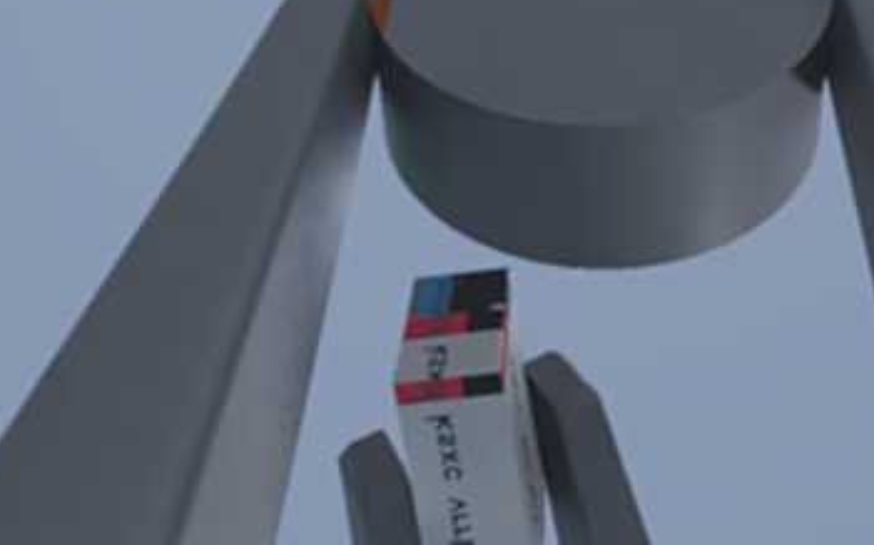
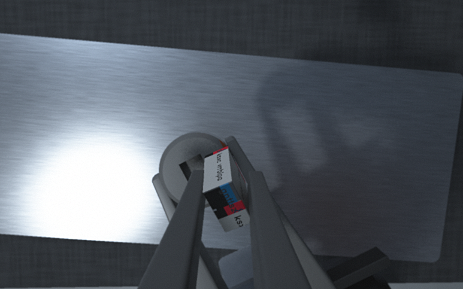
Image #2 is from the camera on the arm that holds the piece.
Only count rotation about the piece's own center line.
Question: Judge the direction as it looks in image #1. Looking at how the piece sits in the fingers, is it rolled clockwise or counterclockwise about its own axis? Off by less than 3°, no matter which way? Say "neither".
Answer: Clockwise
